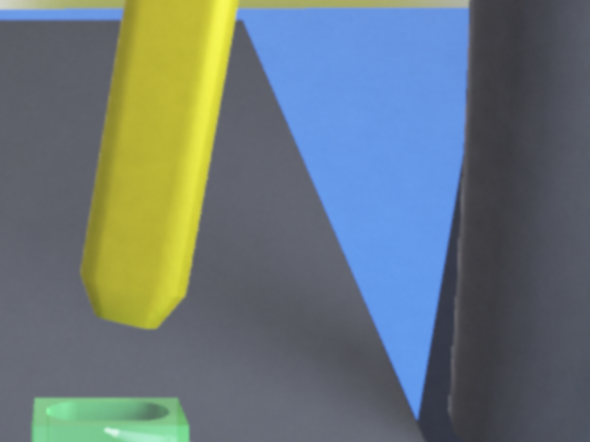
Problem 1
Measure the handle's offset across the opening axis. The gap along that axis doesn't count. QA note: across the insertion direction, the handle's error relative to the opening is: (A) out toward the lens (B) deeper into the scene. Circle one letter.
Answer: B
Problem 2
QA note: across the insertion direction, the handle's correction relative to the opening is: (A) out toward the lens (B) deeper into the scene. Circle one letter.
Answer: A
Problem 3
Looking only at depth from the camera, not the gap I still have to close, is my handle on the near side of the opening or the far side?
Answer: It's on the far side.
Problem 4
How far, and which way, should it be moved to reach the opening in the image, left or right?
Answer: 1.8 mm left
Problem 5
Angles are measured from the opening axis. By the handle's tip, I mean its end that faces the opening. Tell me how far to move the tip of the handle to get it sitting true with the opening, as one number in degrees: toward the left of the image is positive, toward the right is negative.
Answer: -9°
